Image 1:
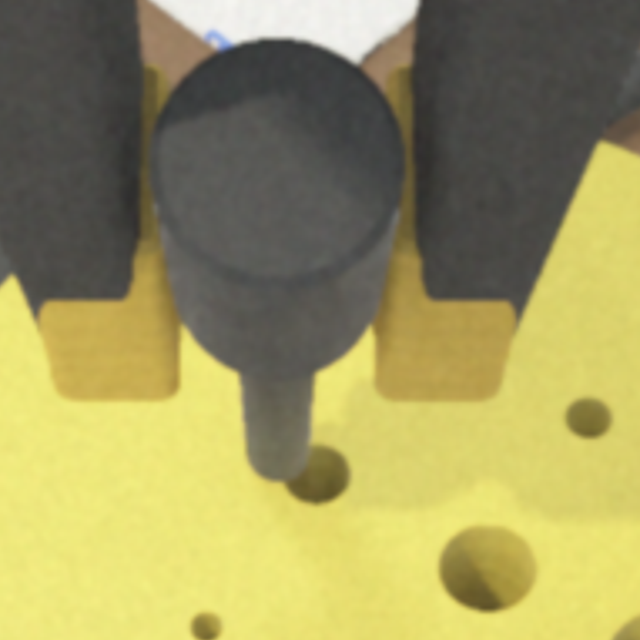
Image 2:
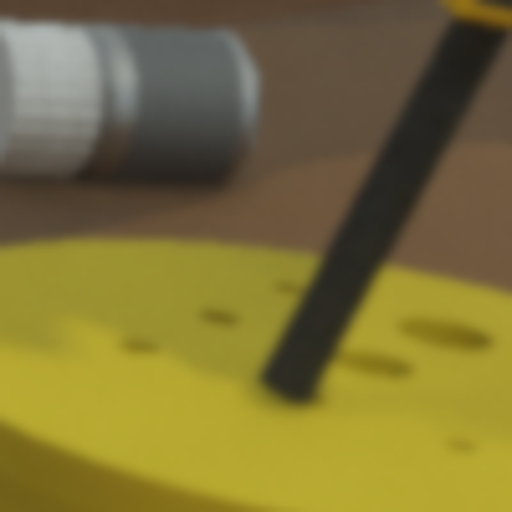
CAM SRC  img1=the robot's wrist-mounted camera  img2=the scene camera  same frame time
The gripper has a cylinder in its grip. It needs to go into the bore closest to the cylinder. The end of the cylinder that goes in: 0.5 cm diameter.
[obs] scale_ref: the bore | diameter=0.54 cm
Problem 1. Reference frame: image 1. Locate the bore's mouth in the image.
(316, 474)
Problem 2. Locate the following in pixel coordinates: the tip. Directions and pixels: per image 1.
(277, 450)
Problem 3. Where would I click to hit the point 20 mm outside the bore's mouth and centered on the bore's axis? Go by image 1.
(309, 325)
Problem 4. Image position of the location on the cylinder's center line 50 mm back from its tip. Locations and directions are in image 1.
(277, 260)
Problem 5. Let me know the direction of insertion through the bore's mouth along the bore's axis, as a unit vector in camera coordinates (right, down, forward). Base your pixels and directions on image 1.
[0.05, 0.36, 0.93]
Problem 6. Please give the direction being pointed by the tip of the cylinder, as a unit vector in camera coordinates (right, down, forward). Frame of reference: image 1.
[0.00, 0.03, 1.00]
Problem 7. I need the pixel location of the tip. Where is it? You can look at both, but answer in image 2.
(282, 392)
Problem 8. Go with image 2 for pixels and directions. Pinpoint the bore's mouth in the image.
(295, 395)
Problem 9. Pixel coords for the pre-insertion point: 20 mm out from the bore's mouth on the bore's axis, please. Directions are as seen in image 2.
(333, 165)
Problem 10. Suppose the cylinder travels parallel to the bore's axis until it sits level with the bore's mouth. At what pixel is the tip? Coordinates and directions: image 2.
(280, 404)
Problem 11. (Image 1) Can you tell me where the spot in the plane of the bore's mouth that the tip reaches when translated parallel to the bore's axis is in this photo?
(277, 456)
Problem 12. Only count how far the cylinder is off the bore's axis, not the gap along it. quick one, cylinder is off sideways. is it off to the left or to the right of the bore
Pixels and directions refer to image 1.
to the left
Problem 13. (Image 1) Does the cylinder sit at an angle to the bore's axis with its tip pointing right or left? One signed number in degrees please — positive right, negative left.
-1
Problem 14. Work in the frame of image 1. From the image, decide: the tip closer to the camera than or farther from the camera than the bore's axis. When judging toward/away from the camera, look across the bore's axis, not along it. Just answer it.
Farther
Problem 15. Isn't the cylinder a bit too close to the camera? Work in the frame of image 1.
No
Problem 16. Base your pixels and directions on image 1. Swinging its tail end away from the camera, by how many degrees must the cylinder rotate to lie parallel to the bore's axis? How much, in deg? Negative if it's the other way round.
20
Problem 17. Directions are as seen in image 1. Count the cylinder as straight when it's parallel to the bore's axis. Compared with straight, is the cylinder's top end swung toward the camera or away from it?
The top end is swung toward the camera.
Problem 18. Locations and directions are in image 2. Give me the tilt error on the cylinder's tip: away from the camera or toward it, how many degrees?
Toward the camera, 6°
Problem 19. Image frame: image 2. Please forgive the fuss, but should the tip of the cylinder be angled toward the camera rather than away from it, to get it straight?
No
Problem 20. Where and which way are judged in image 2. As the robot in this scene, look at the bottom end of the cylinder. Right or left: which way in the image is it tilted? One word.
left
